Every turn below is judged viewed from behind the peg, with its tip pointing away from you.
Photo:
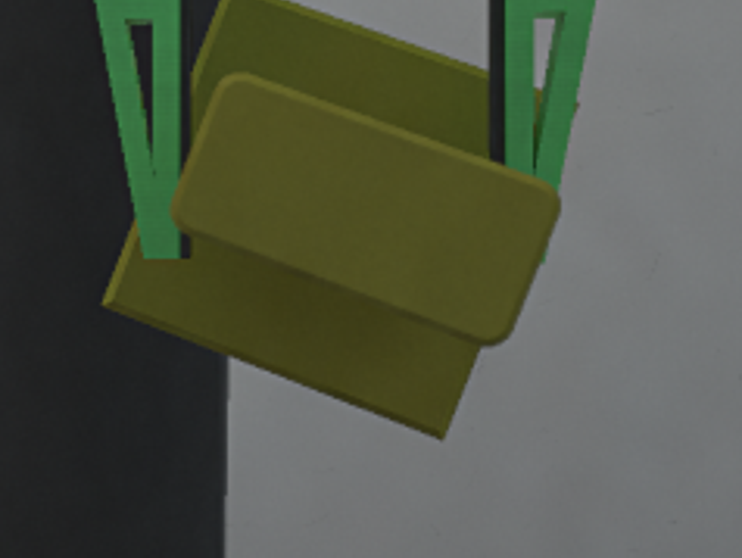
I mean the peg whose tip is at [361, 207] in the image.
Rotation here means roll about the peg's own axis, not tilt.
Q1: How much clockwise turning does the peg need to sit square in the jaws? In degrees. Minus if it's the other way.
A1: 21
